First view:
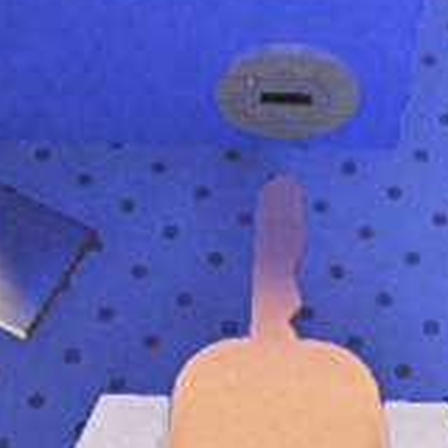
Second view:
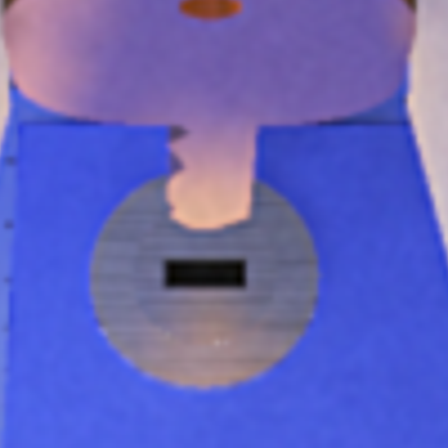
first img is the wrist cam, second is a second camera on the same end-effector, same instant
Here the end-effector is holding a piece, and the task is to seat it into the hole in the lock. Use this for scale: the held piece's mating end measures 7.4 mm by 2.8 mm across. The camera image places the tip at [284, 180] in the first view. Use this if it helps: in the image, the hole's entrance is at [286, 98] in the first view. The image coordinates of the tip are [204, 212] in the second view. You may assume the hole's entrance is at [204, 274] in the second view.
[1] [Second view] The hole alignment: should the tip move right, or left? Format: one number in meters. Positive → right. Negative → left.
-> 0.000
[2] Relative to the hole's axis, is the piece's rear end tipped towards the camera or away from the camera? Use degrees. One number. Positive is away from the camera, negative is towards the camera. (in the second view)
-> -3
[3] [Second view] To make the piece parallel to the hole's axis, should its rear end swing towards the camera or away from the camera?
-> away
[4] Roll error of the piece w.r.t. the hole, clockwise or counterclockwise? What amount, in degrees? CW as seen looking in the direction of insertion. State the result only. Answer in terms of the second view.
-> 0°
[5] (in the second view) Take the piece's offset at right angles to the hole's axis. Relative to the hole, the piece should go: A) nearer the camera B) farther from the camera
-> A
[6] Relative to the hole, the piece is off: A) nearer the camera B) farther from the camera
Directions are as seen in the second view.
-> B
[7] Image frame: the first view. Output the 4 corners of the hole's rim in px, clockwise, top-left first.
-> [260, 91], [312, 93], [312, 105], [260, 103]
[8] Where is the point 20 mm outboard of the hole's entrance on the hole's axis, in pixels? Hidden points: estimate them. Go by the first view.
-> [283, 216]
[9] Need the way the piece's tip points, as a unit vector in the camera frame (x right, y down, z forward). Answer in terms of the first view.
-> [0.04, -0.89, 0.46]
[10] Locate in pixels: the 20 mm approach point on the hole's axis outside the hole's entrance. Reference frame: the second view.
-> [203, 195]
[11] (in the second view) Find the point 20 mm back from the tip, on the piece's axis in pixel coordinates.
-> [206, 132]
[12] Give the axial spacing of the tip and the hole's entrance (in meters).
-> 0.014
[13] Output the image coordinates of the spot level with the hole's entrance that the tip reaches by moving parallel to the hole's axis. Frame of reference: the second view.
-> [204, 264]
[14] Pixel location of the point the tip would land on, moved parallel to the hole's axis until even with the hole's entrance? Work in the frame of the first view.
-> [286, 102]
